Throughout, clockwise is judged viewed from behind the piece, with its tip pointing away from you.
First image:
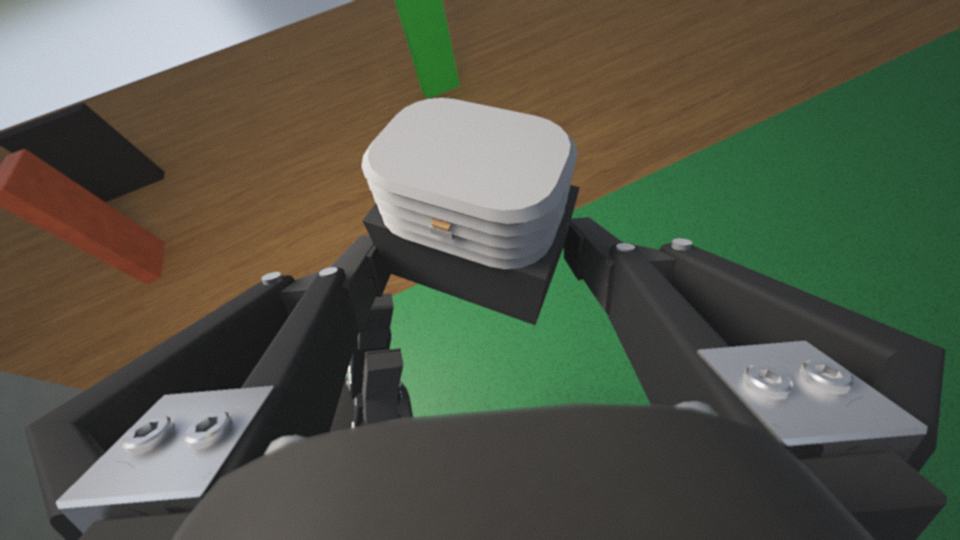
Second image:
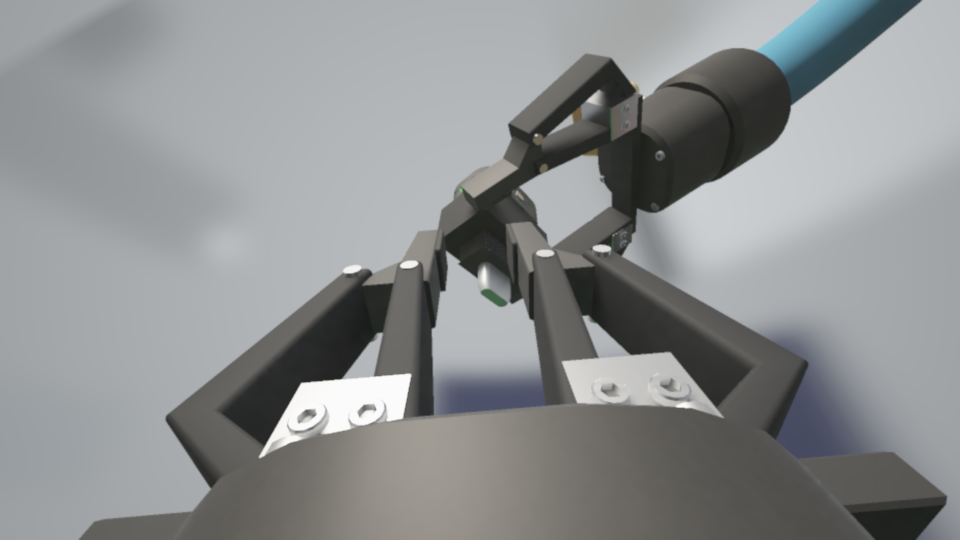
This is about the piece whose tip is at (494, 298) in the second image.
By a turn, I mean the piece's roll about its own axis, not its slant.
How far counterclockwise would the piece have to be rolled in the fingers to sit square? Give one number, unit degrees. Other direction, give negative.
+27

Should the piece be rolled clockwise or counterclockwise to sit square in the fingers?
Counterclockwise

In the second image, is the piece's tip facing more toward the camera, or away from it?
Toward
